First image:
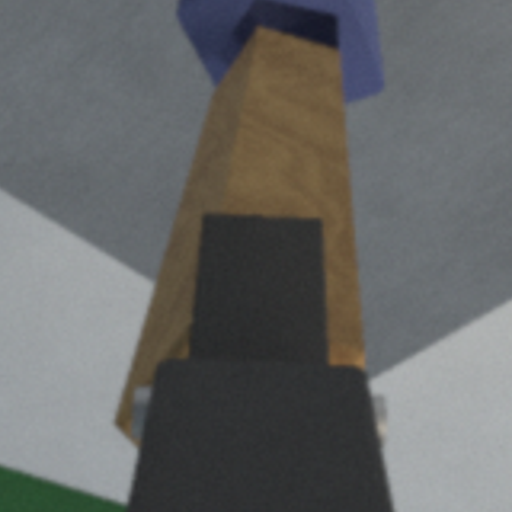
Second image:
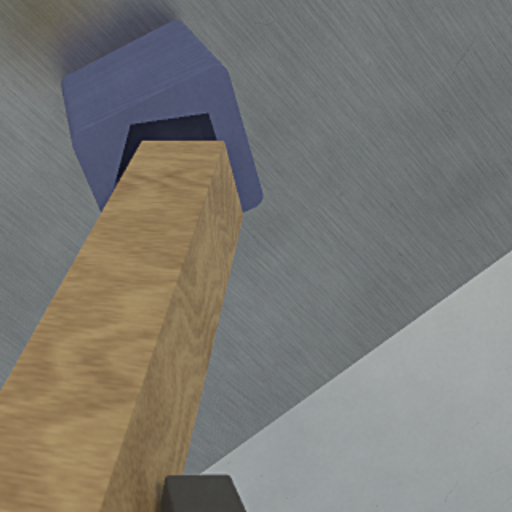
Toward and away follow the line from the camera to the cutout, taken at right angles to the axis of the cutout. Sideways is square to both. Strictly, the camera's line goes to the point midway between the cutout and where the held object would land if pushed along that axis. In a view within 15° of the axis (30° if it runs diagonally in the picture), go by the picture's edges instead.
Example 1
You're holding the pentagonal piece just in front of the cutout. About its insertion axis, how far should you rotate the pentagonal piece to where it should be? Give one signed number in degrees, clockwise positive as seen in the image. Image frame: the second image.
-2°
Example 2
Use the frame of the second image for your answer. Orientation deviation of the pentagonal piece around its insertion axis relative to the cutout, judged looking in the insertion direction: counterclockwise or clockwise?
clockwise
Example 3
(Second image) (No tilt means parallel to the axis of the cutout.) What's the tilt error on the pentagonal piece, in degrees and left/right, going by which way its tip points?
18° right
